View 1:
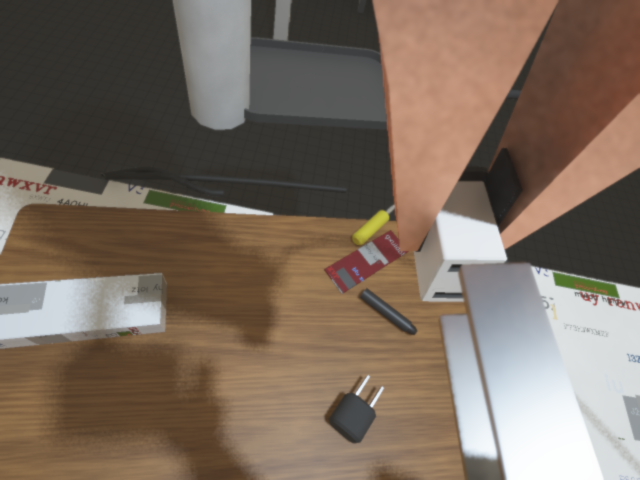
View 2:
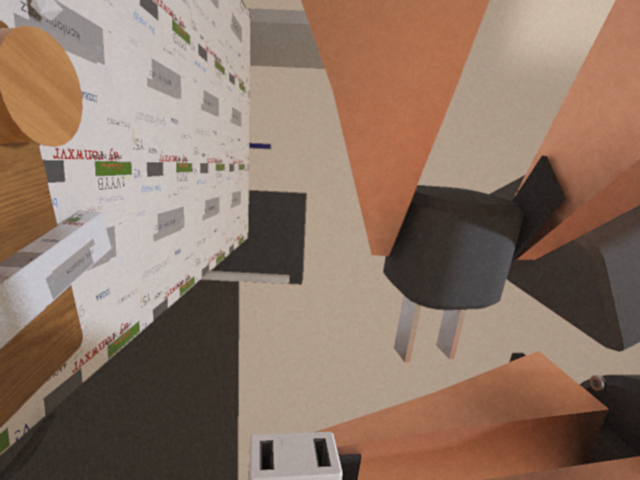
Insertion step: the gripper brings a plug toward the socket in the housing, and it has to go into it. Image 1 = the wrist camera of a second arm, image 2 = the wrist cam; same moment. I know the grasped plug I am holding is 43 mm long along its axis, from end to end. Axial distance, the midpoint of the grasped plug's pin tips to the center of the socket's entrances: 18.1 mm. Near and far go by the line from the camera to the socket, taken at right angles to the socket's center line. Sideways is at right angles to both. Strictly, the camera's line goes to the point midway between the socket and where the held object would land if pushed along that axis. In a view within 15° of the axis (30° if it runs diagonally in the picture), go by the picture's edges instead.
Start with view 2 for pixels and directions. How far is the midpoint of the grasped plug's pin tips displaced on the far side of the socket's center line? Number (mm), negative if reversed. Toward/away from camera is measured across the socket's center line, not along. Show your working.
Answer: View 2: tip at (423, 354), socket at (294, 453)
View 1: tip at (476, 293), socket at (459, 282)
Let g be the gap along the axis, d the offset away from view 2's camera, and s the offset to the right in view 2
s ≈ 26.6 mm
In view 2 it looks 25.2 mm out along the axis: 0.68 g + 0.72 d - 0.15 s = 25.2
In view 1 it looks 1.4 mm out along the axis: 0.91 g - 0.29 d - 0.31 s = 1.4
Solving: g = 18.1 mm, d = 23.5 mm
Answer: 23.5
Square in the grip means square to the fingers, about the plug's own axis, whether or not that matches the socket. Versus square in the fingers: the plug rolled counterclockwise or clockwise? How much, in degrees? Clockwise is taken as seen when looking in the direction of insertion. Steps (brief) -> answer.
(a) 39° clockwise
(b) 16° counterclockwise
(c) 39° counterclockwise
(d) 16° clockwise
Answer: Across its tip, its midline runs from (398, 356) to (447, 353)
Square in the fingers, that would run from (396, 351) to (450, 357)
So it's rolled about 16° counterclockwise
Answer: b
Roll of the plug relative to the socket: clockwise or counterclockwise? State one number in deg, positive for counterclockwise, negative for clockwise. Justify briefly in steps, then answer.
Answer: Across its tip, its midline runs from (398, 356) to (447, 353)
Matched to the socket, that would run from (397, 354) to (448, 354)
So it's rolled about 6° counterclockwise
Answer: 6
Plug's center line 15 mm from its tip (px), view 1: (512, 446)
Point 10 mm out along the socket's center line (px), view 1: (469, 328)
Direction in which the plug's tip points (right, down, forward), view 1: [0.01, -0.84, 0.55]
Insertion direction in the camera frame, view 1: [0.01, -0.84, 0.55]
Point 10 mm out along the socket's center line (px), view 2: (298, 418)
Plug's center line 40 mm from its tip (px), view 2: (455, 204)
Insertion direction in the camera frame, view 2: [-0.10, 0.95, 0.29]
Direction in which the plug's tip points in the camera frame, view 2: [-0.10, 0.95, 0.29]
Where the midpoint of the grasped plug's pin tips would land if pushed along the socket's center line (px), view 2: (411, 411)
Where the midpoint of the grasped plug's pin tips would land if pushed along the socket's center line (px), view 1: (448, 173)
